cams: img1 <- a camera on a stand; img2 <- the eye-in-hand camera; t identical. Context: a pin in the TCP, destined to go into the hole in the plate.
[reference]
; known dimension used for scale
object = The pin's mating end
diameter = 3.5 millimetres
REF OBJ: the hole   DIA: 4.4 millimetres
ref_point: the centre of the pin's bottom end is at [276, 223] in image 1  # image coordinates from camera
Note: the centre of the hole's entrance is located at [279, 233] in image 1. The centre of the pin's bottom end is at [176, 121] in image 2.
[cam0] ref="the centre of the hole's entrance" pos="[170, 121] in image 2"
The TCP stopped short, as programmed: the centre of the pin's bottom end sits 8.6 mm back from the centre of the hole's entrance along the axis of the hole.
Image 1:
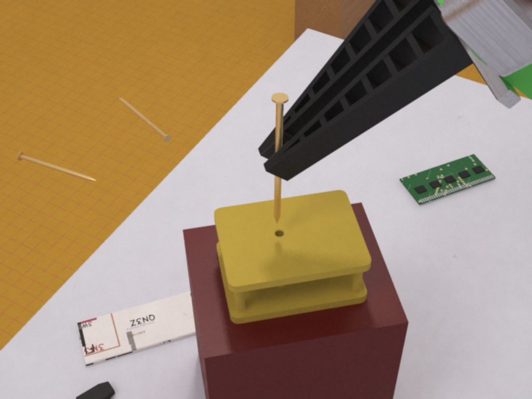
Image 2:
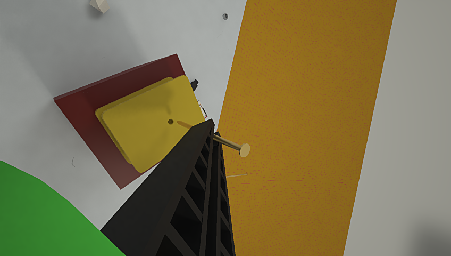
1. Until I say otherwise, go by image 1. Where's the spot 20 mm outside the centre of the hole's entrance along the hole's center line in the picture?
[279, 206]

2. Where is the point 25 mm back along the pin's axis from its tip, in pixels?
[277, 185]

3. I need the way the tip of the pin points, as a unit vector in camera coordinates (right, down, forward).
[-0.01, 0.76, 0.64]

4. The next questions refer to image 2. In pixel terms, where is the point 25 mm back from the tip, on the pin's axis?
[193, 128]

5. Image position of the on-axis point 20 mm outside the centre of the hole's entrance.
[182, 124]

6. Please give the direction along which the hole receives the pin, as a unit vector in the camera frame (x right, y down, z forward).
[-0.66, -0.13, 0.74]

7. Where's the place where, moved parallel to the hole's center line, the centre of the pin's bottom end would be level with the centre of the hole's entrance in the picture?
[172, 120]

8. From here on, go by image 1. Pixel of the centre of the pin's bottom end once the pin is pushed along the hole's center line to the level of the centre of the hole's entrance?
[276, 234]

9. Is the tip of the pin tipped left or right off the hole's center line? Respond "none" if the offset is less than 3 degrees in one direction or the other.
none

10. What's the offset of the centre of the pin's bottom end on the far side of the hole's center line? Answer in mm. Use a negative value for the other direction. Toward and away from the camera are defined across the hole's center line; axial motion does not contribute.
-0.9

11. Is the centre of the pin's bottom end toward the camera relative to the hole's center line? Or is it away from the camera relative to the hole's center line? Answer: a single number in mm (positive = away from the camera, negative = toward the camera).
-0.9

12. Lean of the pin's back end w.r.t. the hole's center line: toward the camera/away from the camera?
away

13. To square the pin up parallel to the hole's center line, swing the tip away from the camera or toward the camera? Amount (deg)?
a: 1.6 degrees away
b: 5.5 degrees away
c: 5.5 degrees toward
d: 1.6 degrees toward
b

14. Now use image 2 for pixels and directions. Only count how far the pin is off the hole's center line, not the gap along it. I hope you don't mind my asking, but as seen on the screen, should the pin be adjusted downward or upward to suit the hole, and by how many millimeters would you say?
Downward, 1.5 mm
